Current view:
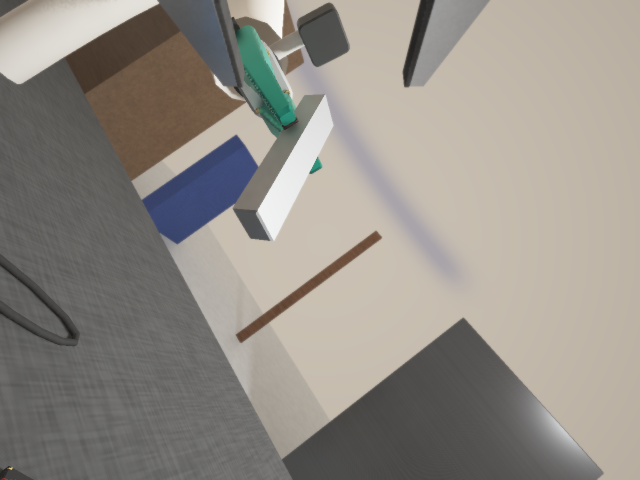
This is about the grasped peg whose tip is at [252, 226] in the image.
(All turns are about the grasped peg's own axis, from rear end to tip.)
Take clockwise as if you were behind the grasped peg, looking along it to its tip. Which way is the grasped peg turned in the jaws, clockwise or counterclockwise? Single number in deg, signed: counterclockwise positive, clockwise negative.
11
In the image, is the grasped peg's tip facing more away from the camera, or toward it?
Toward
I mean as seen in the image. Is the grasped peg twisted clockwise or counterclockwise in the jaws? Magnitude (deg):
Clockwise, 11°
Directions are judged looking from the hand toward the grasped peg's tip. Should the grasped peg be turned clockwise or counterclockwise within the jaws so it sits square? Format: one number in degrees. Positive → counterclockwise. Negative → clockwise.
-11
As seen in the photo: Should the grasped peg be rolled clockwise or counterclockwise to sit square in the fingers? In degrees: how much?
Counterclockwise, 11°
